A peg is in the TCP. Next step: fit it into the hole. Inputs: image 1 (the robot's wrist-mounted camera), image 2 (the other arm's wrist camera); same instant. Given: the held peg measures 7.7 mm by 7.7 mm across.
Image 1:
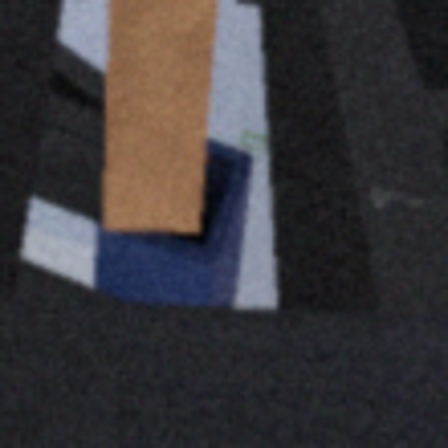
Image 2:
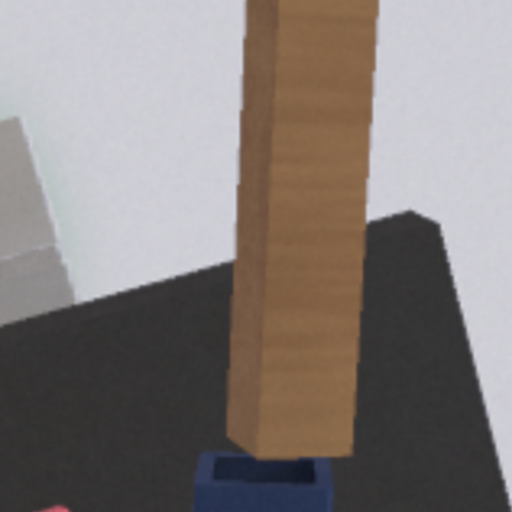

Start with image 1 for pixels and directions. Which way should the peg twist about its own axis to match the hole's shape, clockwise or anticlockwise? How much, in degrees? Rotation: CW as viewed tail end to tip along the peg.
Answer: clockwise, 20°

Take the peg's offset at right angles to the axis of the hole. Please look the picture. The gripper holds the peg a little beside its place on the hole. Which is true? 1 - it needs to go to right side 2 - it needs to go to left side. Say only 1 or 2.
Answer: 1

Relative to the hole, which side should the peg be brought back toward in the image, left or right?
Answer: Right

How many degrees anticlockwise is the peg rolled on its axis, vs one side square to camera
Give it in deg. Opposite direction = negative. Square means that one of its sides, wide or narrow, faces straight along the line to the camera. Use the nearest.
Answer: 2

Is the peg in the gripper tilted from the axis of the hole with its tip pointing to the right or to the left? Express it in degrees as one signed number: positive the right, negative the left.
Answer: 0

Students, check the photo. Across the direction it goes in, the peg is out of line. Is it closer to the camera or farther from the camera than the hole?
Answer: Closer

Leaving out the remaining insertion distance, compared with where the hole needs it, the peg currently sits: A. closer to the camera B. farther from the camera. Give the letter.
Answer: A
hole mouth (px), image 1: (175, 188)
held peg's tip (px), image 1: (152, 185)
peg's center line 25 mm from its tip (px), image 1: (161, 11)
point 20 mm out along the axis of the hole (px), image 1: (185, 52)
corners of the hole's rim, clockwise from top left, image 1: (147, 131), (237, 162), (205, 248), (112, 215)
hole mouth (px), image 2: (264, 469)
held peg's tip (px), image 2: (287, 445)
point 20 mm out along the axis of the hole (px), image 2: (273, 217)
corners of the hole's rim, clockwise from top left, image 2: (215, 455), (313, 459), (316, 484), (211, 480)
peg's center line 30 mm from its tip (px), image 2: (308, 53)
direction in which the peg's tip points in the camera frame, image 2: [-0.05, 0.98, 0.19]
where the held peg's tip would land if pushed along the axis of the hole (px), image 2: (286, 475)
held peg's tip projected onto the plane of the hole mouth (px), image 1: (151, 200)

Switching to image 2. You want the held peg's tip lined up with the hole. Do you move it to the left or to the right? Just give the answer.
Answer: left

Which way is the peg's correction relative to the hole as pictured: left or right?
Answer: Left
